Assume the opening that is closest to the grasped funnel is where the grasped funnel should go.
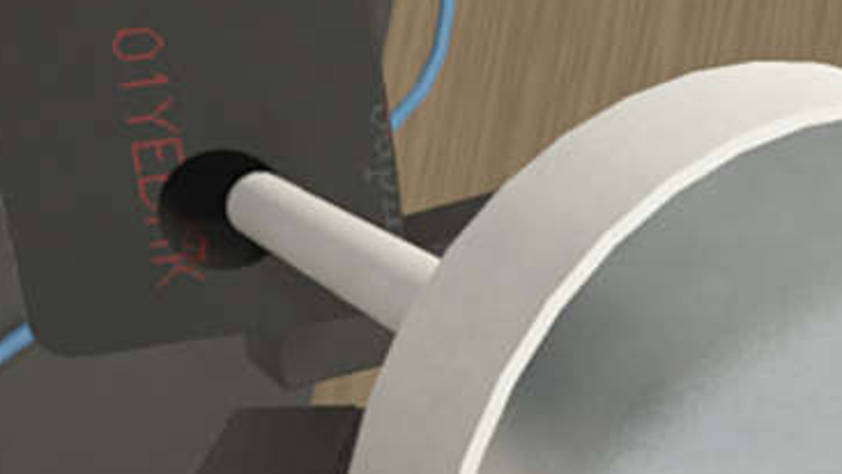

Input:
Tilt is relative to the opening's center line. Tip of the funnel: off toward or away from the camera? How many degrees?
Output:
Away, 6°
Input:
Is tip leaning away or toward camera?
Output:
away
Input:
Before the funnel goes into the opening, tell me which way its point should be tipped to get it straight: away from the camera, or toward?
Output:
Toward
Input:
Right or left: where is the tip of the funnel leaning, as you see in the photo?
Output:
left
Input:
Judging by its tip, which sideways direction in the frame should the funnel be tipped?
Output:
Right
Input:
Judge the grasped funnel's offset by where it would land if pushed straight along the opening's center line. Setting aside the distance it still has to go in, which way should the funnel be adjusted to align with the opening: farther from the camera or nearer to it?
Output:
Farther
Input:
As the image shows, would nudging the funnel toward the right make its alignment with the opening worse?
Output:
Yes
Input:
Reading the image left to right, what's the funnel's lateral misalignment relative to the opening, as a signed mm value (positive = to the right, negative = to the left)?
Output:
+2.6 mm
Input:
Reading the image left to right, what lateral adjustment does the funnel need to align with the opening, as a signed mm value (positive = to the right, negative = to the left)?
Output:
-2.6 mm
